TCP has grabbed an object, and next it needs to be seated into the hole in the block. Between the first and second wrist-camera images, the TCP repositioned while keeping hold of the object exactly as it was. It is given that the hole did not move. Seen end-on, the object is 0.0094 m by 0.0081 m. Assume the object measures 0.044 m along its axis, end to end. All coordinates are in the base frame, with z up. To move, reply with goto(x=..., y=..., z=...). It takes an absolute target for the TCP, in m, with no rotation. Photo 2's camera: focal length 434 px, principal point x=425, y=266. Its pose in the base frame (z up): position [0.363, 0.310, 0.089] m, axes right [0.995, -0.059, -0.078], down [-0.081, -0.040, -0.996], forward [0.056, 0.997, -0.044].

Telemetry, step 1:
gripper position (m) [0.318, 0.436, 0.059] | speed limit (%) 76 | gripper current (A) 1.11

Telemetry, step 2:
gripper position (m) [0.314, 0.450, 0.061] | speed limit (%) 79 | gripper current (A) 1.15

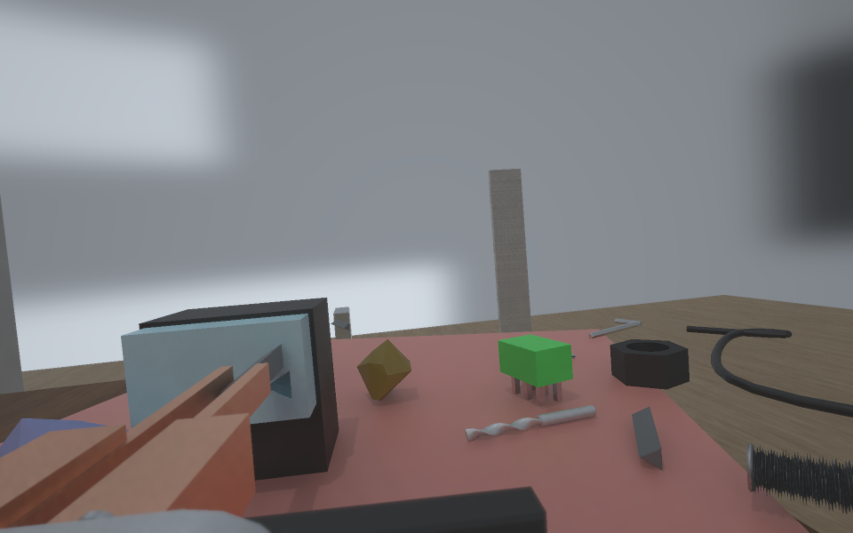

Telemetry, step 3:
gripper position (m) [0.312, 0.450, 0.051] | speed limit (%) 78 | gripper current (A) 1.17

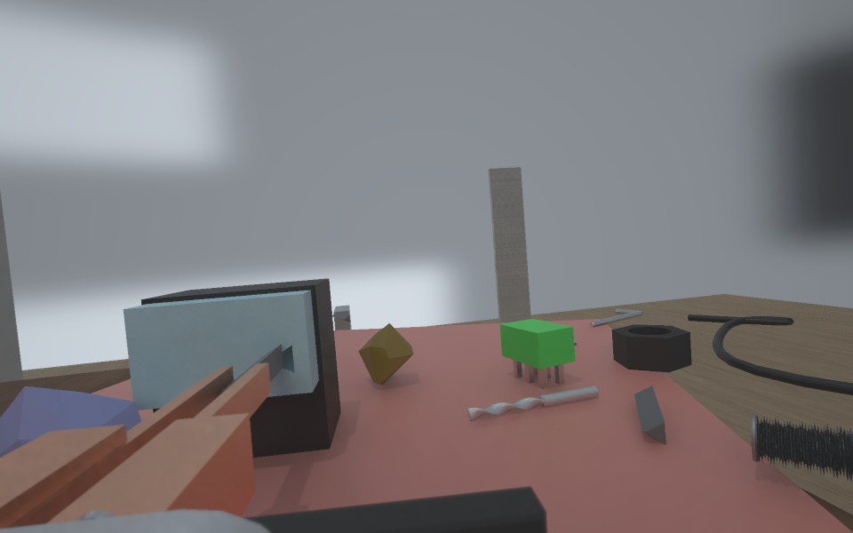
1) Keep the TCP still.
goto(x=0.312, y=0.450, z=0.051)
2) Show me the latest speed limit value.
78%
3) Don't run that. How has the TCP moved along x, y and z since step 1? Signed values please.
[-0.006, 0.014, -0.008]
